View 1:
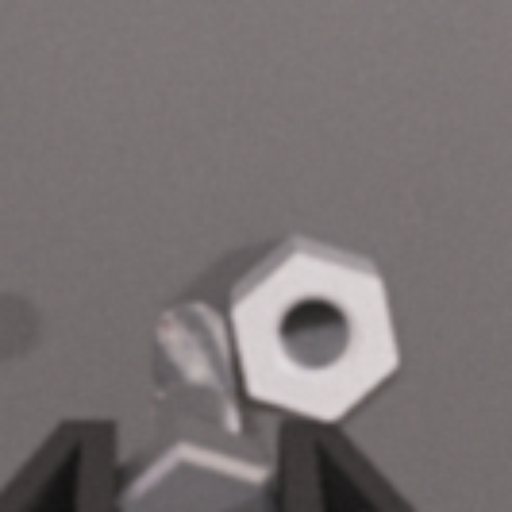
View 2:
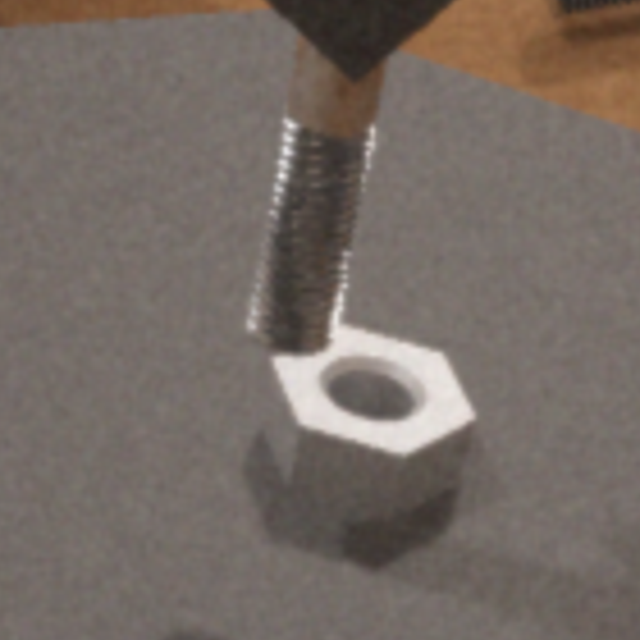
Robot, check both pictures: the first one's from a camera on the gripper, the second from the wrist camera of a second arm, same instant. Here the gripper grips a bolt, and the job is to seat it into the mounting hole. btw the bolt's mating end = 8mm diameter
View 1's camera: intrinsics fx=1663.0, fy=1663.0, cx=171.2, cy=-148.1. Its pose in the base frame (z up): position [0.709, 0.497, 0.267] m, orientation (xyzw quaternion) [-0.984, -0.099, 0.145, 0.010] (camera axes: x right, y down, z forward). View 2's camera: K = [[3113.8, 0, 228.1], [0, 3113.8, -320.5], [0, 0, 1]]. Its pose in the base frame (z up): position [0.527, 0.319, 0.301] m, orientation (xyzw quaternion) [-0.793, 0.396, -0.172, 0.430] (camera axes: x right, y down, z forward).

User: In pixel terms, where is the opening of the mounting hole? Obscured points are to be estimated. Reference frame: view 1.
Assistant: (314, 337)
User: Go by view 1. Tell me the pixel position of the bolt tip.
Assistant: (192, 339)
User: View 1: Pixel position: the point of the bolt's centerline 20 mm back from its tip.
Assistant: (194, 412)
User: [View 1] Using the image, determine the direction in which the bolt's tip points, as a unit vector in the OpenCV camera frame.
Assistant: [0.00, -0.05, 1.00]
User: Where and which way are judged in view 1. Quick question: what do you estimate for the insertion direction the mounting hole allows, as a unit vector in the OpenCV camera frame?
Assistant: [0.00, -0.05, 1.00]
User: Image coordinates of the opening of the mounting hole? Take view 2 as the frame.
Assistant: (373, 388)
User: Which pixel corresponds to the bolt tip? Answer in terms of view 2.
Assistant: (290, 333)
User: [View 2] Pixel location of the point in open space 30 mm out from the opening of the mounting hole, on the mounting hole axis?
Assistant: (429, 110)
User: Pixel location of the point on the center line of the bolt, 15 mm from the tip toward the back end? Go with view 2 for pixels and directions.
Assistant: (317, 188)
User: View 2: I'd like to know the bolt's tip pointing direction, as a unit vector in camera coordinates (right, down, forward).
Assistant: [-0.15, 0.91, 0.38]
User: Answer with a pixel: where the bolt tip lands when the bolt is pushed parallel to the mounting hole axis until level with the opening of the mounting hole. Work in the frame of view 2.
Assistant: (269, 445)
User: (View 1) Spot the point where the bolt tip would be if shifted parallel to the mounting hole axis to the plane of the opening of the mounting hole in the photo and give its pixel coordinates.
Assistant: (190, 302)
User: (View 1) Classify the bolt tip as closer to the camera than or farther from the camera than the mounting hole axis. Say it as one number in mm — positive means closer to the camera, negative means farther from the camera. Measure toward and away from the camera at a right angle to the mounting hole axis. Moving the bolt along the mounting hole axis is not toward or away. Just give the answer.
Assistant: 5.9
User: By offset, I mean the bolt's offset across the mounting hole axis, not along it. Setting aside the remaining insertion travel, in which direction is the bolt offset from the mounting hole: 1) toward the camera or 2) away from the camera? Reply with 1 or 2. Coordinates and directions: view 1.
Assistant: 1
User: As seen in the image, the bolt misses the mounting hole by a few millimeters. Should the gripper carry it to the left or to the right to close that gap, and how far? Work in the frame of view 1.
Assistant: To the right, 13.2 mm
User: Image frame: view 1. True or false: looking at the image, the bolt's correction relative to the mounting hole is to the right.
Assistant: True
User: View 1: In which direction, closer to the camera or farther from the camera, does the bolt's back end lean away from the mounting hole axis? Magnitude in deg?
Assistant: 0°
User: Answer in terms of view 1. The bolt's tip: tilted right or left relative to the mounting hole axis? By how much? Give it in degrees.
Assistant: 0°
